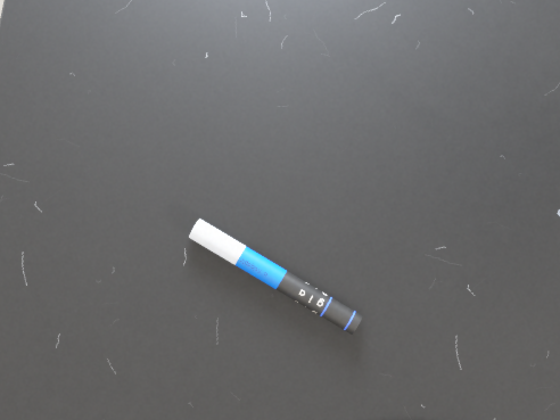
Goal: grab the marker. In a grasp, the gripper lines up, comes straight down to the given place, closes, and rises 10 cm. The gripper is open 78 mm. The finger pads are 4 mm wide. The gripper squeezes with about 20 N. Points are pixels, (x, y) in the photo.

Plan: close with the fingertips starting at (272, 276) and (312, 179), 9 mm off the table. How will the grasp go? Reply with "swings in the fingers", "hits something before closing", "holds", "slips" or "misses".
hits something before closing
